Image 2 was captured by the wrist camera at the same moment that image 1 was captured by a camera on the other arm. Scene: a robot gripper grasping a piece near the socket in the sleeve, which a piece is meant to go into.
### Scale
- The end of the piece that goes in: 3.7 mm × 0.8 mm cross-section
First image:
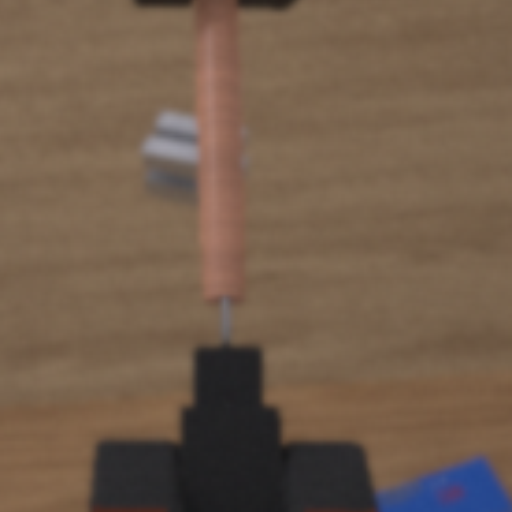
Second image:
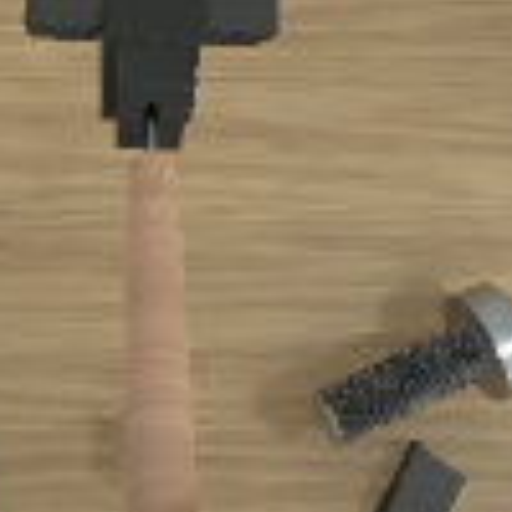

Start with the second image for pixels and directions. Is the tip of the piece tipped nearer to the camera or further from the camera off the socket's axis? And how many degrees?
Nearer, 6.0°
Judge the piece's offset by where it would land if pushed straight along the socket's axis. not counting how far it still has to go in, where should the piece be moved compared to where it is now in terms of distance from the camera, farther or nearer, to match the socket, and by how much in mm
nearer, 1.2 mm
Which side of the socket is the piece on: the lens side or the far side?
the far side
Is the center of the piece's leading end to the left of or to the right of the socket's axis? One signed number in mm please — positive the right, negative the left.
-0.2
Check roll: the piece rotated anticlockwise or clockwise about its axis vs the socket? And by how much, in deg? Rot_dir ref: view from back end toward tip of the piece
Hard to tell from this view: probably between 21.0° clockwise and 27.0° anticlockwise. I'd look again from closer, or from another side.
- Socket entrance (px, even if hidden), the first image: [226, 347]
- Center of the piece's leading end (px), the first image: [225, 345]
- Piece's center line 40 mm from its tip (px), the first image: [217, 27]
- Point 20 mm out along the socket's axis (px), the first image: [223, 166]
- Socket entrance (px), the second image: [151, 119]
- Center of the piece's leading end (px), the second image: [150, 129]
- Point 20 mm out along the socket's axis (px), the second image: [157, 280]
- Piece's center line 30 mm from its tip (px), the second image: [158, 412]
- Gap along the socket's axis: 0.3 mm
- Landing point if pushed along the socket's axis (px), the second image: [150, 127]
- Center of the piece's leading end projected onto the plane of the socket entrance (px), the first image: [225, 348]
